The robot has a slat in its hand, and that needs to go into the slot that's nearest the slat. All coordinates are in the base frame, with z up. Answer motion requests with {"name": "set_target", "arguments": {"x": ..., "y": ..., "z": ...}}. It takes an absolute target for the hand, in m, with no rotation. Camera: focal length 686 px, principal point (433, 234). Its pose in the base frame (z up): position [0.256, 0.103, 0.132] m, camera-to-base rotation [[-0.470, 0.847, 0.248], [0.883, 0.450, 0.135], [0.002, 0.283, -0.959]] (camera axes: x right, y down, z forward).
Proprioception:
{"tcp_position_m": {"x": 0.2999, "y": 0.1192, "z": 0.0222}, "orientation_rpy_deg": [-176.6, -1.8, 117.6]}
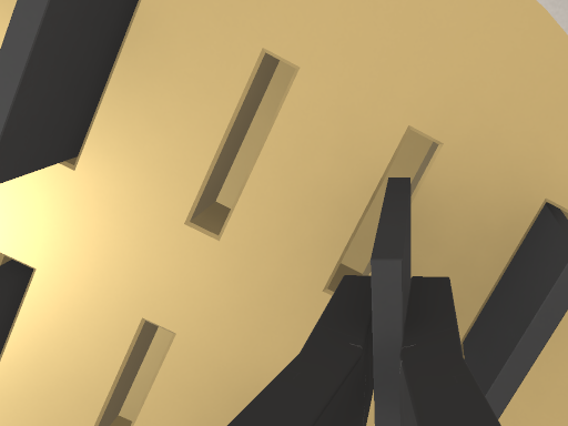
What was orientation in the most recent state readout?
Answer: [-176.6, -1.8, 117.6]
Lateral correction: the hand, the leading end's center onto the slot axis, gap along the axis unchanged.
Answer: {"name": "set_target", "arguments": {"x": 0.2939, "y": 0.1116, "z": 0.0222}}
